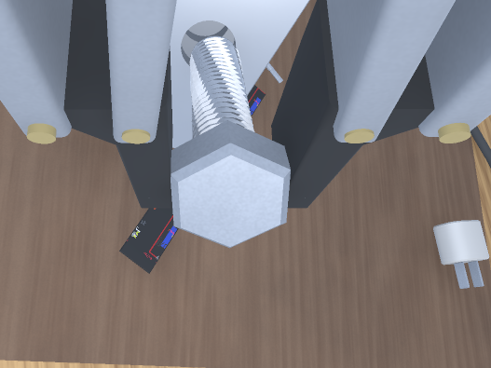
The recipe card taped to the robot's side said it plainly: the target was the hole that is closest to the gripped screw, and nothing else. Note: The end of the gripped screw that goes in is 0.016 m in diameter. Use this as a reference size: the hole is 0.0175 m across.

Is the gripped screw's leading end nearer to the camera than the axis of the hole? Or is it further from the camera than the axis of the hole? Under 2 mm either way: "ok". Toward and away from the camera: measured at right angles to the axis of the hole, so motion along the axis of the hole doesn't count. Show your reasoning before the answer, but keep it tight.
Tip at [214, 58], hole at [208, 47]
Gap along the axis ≈ 1.5 mm
Pushed straight in, it lands at [214, 56]
Its miss has a component of 10.0 px further from the camera
Scale that way ≈ 2.93 px/mm
Offset = 10.0 / 2.93 = 3.4 mm
So: further

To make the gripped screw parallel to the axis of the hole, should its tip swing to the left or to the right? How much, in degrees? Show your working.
Tip at [214, 58]
50 mm back along its center line: [223, 143]
If it were straight, that would be at [223, 143]
The difference has a component of 0.0 px to the left
At about 4.07 px/mm, that's 0.0 / 4.07 = 0.0 mm
Its back end leans asin(0.0 / 50) = 0° that way
So: 0°

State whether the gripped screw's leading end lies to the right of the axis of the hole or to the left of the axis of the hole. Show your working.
Tip at [214, 58], hole at [208, 47]
Gap along the axis ≈ 1.5 mm
Pushed straight in, it lands at [214, 56]
Its miss has a component of 5.0 px to the right
Scale that way ≈ 3.14 px/mm
Offset = 5.0 / 3.14 = 1.6 mm
So: right

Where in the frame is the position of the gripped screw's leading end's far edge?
[216, 78]

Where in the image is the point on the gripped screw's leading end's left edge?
[192, 61]

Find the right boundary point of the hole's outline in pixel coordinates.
[235, 43]

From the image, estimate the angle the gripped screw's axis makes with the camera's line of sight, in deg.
24

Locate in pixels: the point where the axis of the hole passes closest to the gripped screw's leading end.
[208, 49]
